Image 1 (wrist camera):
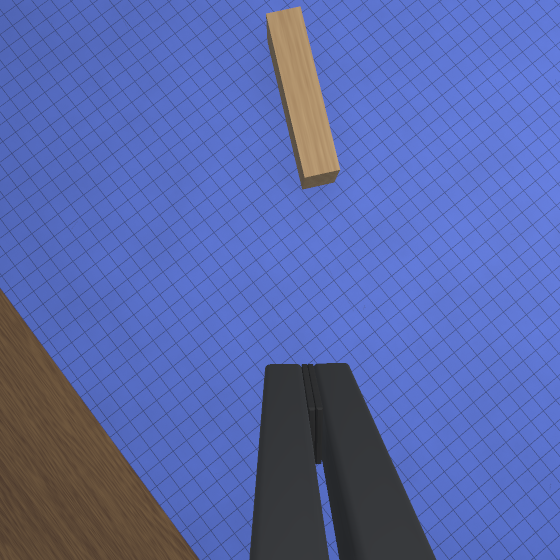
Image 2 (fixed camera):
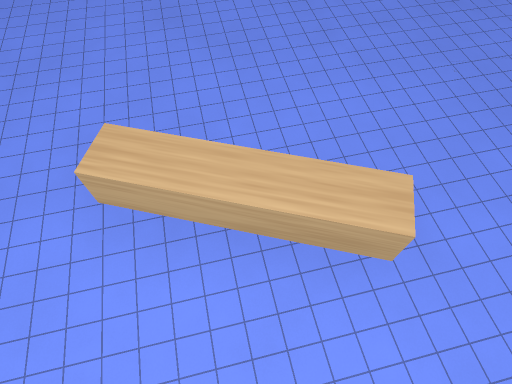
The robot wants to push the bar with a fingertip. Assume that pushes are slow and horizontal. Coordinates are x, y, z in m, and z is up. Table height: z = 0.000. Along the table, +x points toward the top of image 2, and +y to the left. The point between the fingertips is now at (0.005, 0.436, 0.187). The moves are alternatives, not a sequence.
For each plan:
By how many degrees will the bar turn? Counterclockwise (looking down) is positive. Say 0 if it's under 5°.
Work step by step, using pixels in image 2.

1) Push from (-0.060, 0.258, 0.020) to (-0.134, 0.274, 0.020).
Center of mass: (243, 190)
Path: (194, 123) to (147, 234)
Looking along the push, its line passes 0.040 m right of the center of mass.
Pushing on the right turns it counterclockwise.
Answer: 43

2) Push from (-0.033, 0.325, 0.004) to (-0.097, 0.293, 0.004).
Center of mass: (243, 190)
Path: (106, 111) to (133, 189)
Looking along the push, its line passes 0.056 m right of the center of mass.
Pushing on the right turns it counterclockwise.
Answer: 16

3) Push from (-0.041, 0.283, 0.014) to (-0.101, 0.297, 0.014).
Center of mass: (243, 190)
Path: (160, 109) to (120, 185)
Looking along the push, its line passes 0.069 m right of the center of mass.
Pushing on the right turns it counterclockwise.
Answer: 24
